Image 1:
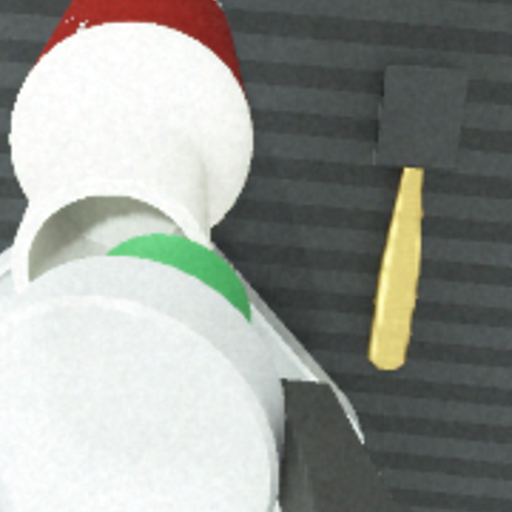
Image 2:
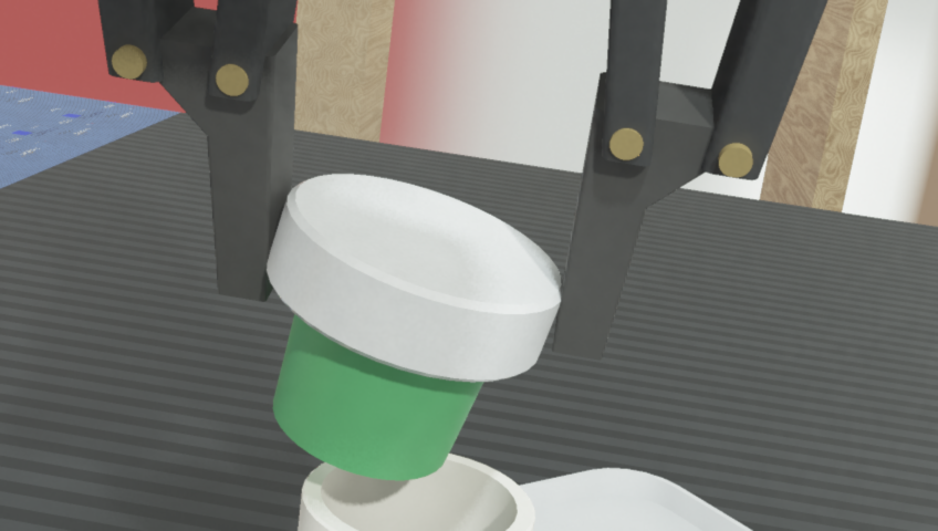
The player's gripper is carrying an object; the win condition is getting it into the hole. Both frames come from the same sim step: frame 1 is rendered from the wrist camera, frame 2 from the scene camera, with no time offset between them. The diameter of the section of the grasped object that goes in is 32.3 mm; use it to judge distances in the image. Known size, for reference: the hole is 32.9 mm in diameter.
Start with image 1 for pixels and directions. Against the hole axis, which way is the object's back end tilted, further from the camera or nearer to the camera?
nearer

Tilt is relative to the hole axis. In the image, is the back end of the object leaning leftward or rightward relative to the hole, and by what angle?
Leftward, 13°

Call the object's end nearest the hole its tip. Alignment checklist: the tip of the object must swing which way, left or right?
left

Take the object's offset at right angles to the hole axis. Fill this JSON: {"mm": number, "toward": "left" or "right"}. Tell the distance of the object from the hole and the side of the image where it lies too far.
{"mm": 11.1, "toward": "right"}

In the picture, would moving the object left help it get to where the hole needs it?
Yes
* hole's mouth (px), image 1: (111, 271)
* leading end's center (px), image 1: (168, 311)
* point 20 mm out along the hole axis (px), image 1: (101, 339)
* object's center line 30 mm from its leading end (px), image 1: (119, 426)
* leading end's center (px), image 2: (361, 426)
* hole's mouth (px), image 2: (419, 497)
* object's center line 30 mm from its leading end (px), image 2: (419, 266)
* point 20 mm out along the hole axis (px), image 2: (434, 385)
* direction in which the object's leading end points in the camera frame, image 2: [-0.33, 0.88, 0.35]
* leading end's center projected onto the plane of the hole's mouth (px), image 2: (354, 485)
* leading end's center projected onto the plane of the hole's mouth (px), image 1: (169, 276)

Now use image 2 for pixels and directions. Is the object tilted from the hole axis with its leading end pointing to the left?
yes

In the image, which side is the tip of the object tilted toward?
Left
